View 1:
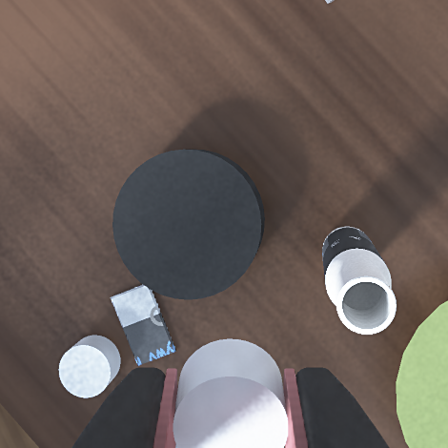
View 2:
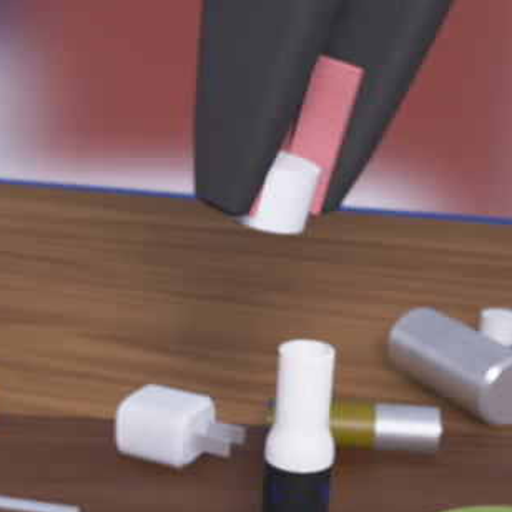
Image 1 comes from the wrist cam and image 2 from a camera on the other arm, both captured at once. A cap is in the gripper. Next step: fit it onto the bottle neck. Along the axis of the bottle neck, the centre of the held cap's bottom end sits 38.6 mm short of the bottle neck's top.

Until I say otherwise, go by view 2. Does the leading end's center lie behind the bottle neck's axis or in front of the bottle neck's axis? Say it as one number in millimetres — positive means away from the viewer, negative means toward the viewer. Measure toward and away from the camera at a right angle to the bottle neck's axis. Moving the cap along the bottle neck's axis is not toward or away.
-25.5
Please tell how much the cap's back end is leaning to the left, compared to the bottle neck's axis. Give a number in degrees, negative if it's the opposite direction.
-13
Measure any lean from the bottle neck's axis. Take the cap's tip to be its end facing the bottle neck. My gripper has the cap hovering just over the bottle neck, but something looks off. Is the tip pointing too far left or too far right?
Too far left.
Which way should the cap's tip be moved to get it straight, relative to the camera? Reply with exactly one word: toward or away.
toward
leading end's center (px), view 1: [230, 385]
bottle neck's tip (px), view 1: [366, 305]
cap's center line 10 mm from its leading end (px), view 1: [230, 416]
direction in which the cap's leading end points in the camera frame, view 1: [0.00, -0.23, 0.97]
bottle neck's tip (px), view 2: [306, 349]
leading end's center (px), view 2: [261, 218]
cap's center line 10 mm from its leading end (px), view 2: [273, 174]
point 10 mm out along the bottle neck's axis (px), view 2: [309, 311]
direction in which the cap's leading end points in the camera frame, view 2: [-0.21, 0.87, 0.45]
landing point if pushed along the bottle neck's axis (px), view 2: [252, 381]
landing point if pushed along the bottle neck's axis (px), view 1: [249, 329]
